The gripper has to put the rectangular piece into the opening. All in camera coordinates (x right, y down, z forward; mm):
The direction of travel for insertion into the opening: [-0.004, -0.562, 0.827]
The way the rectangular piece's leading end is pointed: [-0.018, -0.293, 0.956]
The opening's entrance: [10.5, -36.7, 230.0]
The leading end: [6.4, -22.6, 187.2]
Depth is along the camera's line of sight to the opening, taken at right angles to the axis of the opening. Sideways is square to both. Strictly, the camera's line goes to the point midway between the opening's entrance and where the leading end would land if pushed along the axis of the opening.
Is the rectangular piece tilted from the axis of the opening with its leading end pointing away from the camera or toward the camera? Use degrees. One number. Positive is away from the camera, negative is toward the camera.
17
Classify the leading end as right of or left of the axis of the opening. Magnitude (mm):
left, 3.0 mm
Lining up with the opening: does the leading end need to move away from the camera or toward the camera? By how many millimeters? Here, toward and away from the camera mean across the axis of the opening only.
away, 12.8 mm
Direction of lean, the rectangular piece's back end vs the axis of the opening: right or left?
right
